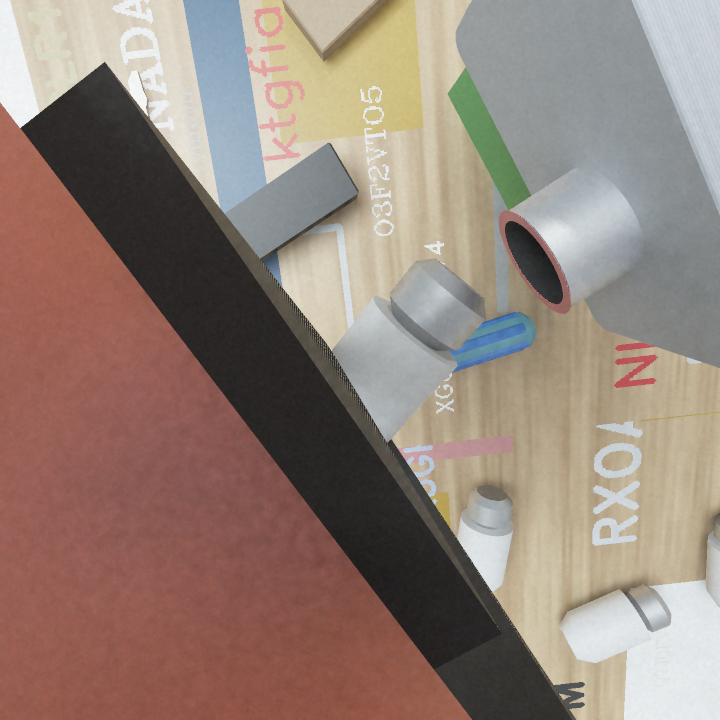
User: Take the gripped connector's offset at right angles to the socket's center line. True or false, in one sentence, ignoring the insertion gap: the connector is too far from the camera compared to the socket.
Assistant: True, it is too far from the camera.
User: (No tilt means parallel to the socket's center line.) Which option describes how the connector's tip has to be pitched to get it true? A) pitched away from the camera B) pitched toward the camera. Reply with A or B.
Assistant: A
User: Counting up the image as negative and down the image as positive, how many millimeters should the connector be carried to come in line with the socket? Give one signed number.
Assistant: +5 mm
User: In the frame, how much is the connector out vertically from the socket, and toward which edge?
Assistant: 5 mm, toward the top edge
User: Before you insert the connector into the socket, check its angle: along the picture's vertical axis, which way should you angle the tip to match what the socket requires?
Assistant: Down
